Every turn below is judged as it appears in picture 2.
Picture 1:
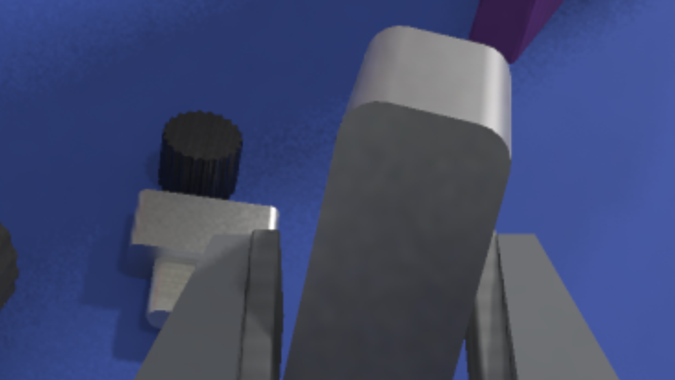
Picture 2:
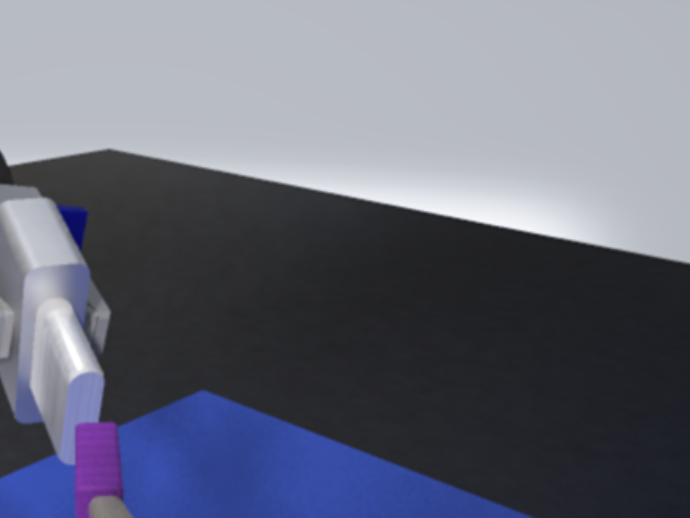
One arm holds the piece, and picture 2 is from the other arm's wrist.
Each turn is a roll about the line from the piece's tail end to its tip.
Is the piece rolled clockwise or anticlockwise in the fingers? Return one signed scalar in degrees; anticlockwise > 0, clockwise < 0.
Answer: 12.3

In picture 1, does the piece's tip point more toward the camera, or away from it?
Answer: away

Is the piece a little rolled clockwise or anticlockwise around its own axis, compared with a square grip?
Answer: anticlockwise
